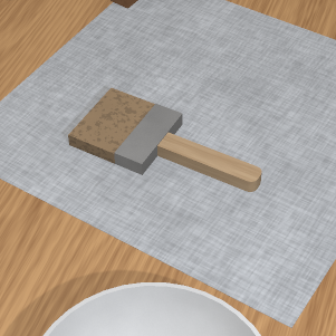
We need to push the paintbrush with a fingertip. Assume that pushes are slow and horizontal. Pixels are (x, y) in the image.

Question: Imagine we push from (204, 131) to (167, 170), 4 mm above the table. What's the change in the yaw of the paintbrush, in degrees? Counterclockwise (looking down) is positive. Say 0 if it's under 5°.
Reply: -34
